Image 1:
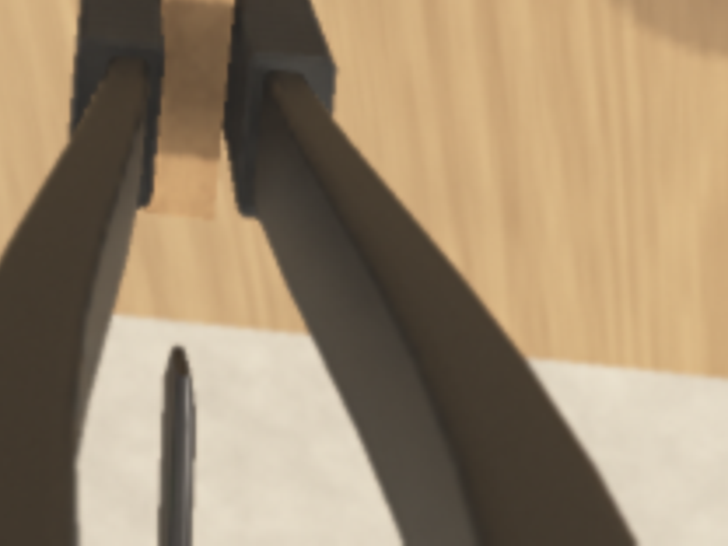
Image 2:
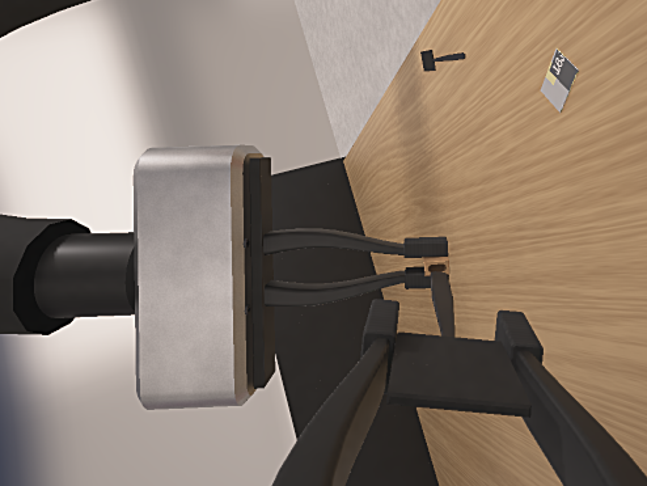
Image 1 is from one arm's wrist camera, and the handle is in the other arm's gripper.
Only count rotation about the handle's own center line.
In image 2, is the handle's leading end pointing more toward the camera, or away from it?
Away

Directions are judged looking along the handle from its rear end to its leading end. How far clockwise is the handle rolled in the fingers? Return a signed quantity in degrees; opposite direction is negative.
0
